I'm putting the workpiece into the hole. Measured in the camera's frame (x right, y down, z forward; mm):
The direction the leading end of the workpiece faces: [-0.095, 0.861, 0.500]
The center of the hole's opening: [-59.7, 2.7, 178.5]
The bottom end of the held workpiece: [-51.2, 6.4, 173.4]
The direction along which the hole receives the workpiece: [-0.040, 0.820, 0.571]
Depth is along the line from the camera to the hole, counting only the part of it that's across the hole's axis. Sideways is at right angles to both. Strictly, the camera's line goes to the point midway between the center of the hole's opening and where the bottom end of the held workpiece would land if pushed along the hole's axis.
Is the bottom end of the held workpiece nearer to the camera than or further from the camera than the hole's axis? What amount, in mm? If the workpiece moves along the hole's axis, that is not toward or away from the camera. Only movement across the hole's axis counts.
nearer, 8.7 mm
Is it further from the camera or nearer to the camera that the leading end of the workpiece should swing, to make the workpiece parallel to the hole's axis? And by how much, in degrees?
further, 3°
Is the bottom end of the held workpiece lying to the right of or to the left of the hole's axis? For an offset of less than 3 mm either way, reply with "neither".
right
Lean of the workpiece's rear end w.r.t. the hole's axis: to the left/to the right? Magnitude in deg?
right, 5°
